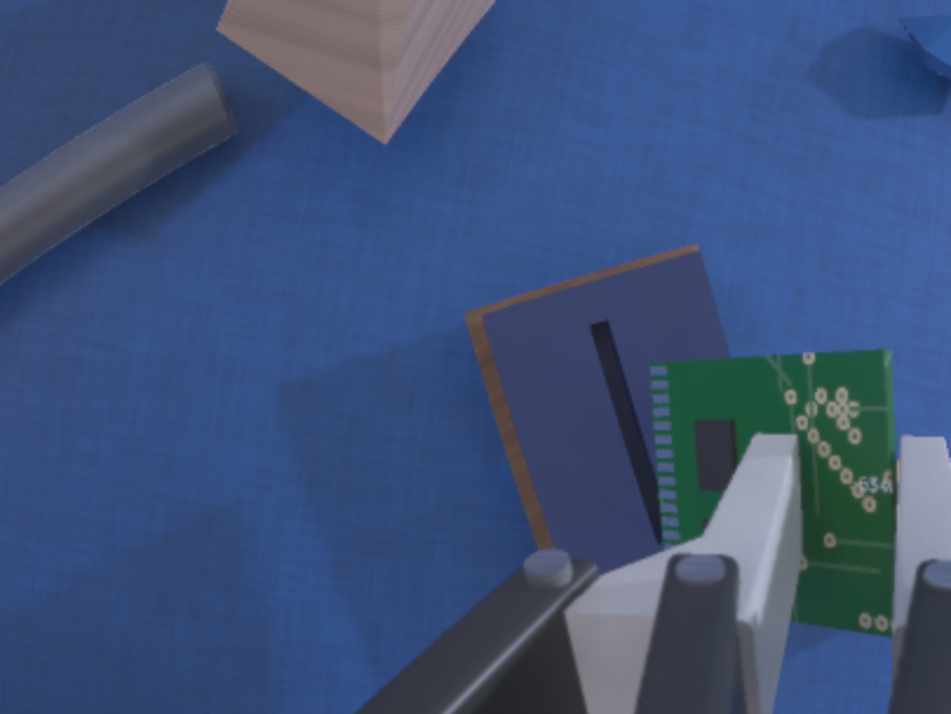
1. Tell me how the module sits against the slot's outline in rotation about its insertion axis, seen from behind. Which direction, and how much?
Clockwise, 13 degrees

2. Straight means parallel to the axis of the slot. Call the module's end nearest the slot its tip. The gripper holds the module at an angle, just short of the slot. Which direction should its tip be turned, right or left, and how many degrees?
Right, 32 degrees

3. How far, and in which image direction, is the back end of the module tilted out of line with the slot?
32° to the right

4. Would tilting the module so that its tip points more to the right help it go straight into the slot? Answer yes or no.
yes

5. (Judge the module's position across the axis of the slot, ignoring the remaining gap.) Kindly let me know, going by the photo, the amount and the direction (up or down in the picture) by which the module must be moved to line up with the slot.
Up, 7 mm

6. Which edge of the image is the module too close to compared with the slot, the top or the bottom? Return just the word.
bottom

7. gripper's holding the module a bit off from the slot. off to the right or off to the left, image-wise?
to the right

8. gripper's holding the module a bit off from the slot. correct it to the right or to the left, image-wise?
to the left
